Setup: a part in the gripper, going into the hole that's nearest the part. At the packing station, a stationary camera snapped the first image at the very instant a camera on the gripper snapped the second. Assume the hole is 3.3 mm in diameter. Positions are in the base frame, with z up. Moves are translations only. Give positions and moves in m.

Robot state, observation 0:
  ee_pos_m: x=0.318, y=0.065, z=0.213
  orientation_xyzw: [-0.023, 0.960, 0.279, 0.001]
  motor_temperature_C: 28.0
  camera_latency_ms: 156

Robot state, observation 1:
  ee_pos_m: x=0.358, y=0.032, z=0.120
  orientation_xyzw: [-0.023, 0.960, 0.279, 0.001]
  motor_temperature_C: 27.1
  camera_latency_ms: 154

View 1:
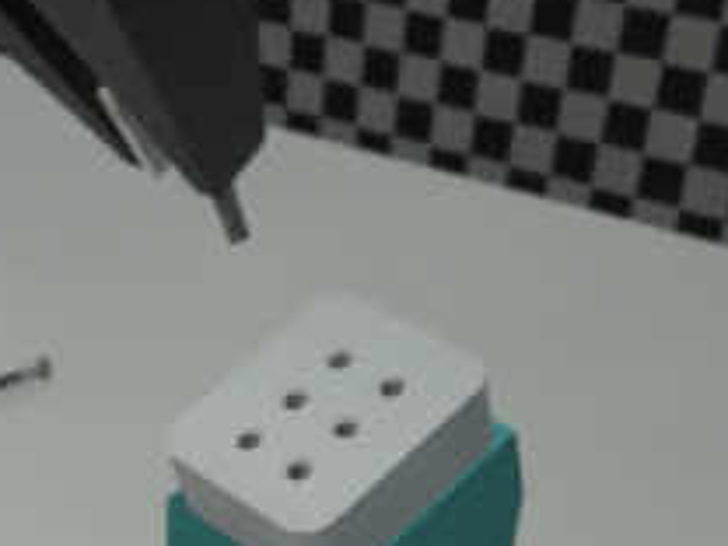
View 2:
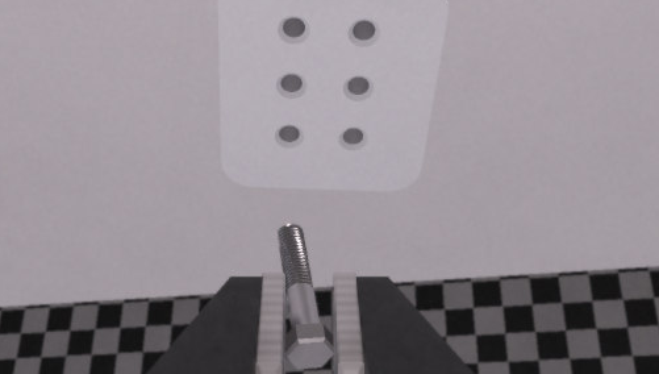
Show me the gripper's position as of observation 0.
x=0.318, y=0.065, z=0.213

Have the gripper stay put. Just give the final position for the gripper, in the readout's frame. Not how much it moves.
x=0.358, y=0.032, z=0.120

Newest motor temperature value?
27.1 C
